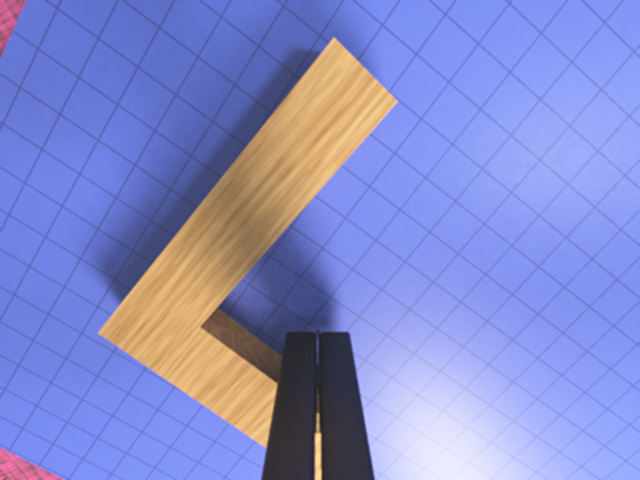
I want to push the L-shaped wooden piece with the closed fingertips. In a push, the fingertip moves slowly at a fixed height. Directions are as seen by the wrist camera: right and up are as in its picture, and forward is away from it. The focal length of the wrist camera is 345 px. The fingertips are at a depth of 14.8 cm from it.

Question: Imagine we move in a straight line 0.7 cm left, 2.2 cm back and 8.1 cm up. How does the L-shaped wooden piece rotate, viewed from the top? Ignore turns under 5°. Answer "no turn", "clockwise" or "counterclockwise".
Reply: counterclockwise
